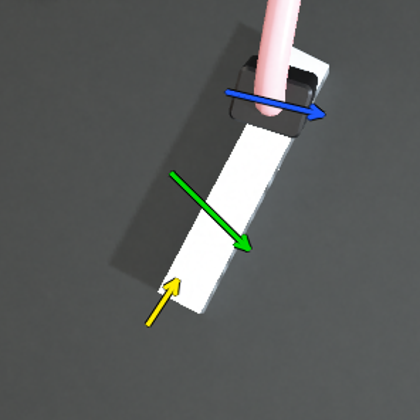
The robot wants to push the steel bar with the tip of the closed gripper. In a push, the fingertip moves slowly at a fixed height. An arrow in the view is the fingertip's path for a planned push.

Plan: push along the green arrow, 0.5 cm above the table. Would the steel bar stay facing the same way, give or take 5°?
No.
